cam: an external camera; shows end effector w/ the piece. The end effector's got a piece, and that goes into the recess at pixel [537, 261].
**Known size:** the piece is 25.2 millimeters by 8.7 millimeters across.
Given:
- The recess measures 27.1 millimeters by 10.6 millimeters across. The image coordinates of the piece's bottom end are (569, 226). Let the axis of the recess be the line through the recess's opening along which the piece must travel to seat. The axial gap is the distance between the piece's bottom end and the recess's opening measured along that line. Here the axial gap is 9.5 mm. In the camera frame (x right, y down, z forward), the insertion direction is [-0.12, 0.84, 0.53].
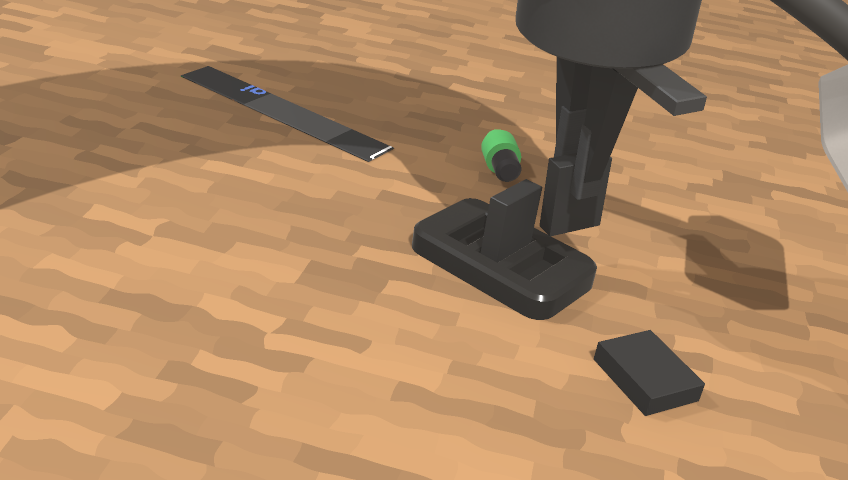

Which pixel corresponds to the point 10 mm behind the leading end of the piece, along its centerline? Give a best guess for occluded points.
(572, 206)
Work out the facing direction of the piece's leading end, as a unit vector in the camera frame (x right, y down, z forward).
[-0.05, 0.83, 0.56]
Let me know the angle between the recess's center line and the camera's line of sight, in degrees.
57.6°
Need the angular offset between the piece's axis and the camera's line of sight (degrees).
57.5°
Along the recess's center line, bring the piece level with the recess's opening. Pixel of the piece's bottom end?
(565, 244)
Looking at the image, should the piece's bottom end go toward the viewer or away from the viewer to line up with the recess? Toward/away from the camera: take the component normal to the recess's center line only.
toward
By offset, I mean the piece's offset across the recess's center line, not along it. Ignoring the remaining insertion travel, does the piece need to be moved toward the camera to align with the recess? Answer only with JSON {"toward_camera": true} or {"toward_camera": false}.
{"toward_camera": true}
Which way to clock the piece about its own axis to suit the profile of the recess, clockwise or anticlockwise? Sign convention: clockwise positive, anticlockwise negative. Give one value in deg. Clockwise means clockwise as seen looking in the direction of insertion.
-24.8
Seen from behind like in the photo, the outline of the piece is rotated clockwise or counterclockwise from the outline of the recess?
clockwise
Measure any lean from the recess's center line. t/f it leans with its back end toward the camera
true
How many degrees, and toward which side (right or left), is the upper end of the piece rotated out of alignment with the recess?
3.4° to the left
